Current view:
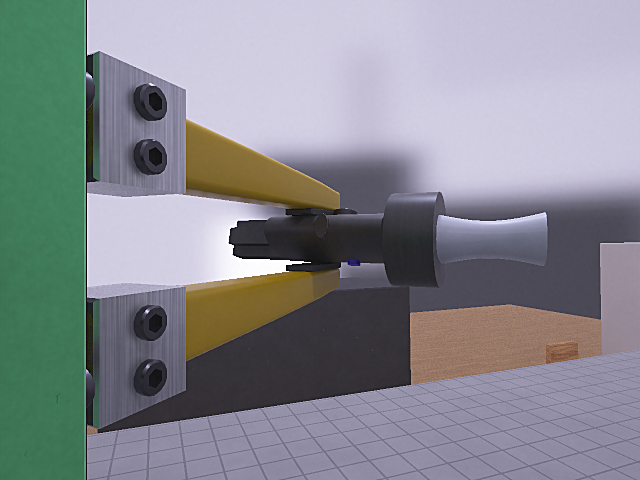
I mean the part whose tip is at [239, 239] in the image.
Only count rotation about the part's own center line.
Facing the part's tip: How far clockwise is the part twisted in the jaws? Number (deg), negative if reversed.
-14.2
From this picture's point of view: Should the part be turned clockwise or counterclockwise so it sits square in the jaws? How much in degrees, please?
14.2 deg counterclockwise
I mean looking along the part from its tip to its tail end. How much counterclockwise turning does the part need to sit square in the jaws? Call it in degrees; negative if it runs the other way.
-14.2
